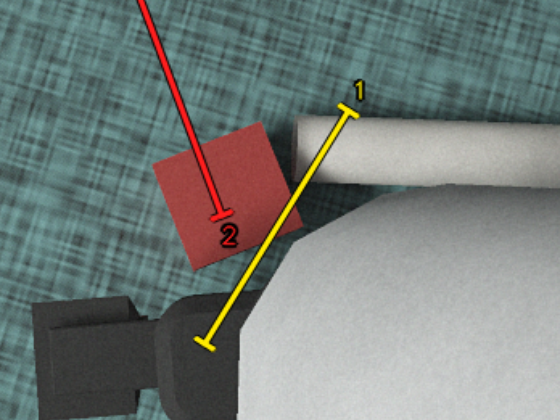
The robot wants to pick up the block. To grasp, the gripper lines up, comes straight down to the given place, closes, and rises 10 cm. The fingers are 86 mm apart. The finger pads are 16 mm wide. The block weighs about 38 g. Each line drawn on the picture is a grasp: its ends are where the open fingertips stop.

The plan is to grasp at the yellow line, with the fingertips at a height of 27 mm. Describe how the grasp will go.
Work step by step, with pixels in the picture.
Open fingertips: (204, 343) and (348, 110)
Way in: clear.
The fingers overlap it by 6 mm from their tips.
They meet a corner or a slope.
That's too steep for friction to hold.
Answer: It slips out as the fingers close.
